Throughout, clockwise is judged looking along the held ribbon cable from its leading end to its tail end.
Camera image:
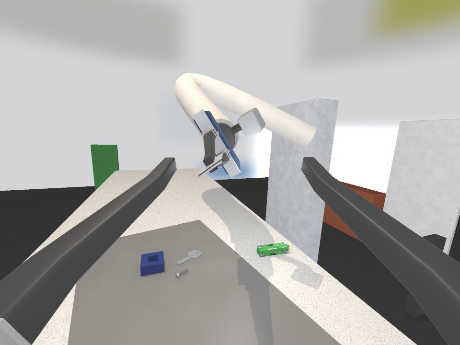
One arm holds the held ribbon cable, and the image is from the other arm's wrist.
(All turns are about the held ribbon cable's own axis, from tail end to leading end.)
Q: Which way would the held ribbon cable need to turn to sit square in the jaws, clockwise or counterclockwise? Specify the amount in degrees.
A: Clockwise, 5°
